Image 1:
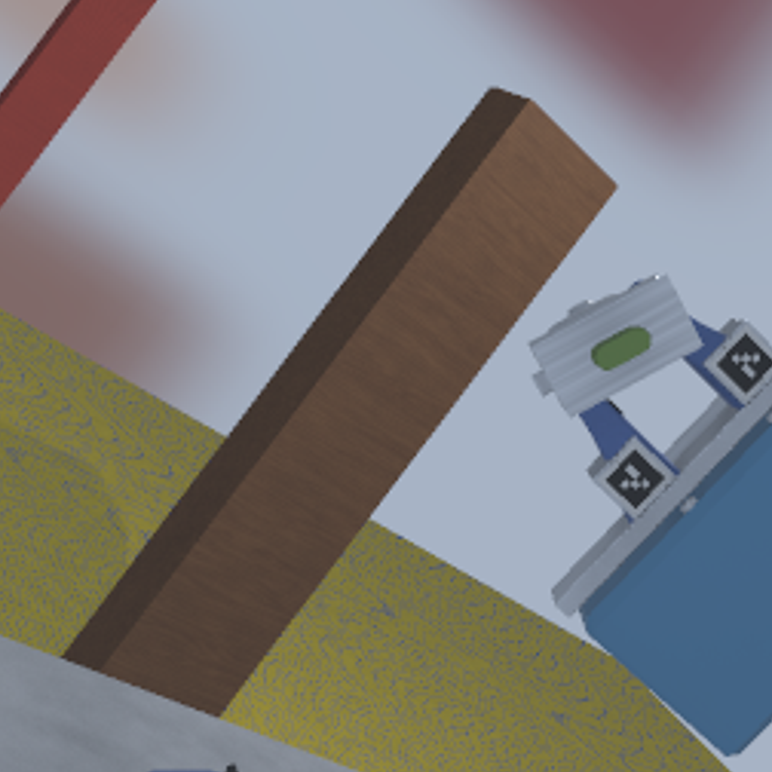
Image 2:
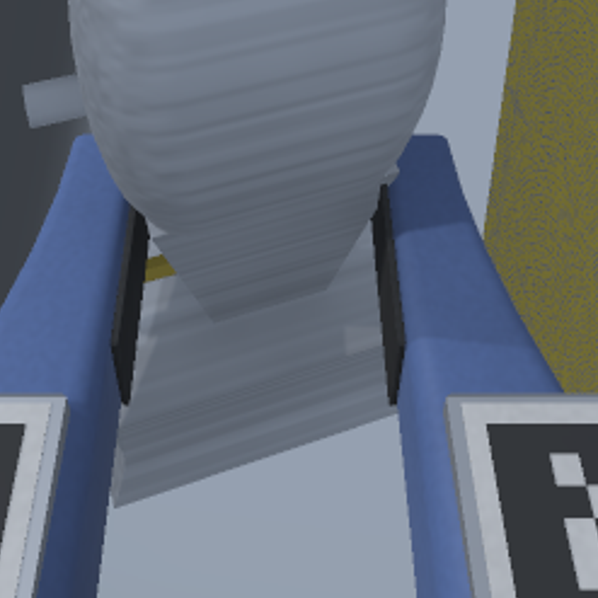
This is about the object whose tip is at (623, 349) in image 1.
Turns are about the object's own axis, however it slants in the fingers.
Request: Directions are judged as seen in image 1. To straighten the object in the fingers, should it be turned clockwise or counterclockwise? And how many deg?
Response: counterclockwise, 18°
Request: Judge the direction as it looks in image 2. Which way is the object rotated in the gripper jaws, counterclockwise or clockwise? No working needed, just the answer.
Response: counterclockwise
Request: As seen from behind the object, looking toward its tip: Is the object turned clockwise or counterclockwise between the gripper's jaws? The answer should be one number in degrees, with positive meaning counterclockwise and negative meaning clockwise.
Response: 18
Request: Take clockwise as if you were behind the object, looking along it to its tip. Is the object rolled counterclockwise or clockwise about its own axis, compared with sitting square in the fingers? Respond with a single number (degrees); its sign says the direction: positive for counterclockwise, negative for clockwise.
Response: 18
